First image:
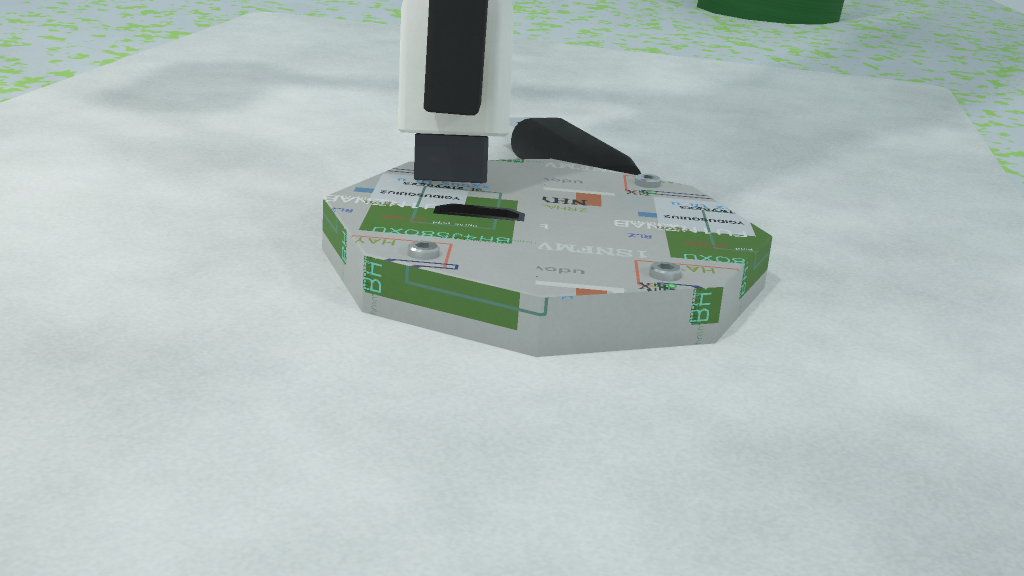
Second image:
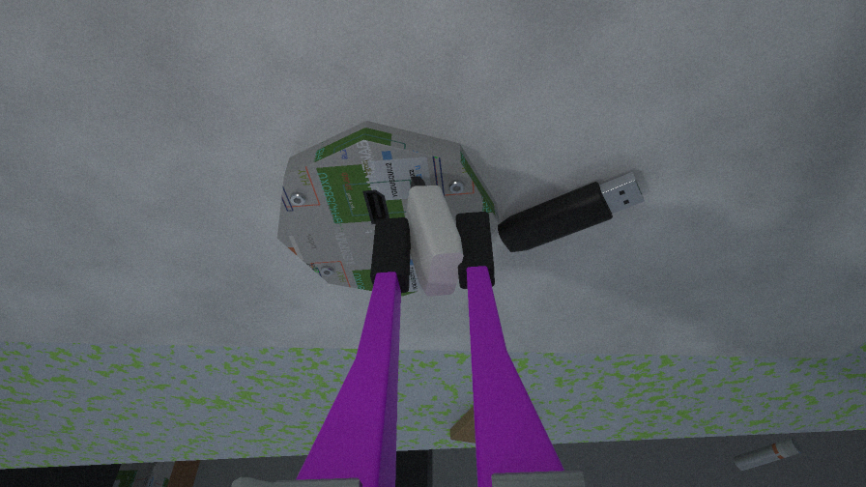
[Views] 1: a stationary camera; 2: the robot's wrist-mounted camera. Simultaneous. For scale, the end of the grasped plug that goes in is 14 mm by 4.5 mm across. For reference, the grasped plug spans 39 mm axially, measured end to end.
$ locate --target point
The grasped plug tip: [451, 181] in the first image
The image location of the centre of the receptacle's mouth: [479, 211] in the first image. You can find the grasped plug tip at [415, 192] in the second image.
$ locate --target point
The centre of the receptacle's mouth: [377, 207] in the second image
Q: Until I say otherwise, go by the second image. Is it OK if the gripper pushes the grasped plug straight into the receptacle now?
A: Not yet. Swing the grasped plug's back end 13° left and 5° away from the camera, pivoting on its tip. Twist it 15° counterclockwise, as seen from its back end. Move the grasped plug 12.9 mm left and 9.4 mm away from the camera. Then slide it straight in.

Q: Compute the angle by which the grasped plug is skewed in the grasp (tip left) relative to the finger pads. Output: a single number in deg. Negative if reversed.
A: 14
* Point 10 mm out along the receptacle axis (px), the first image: [483, 158]
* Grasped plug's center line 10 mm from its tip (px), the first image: [453, 129]
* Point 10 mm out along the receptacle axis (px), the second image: [375, 228]
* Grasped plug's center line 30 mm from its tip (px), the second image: [436, 254]
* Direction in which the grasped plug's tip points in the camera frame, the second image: [-0.23, -0.68, 0.69]
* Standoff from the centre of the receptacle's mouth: 1.1 mm
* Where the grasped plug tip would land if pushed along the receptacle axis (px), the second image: [415, 190]
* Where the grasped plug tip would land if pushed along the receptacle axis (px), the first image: [451, 186]
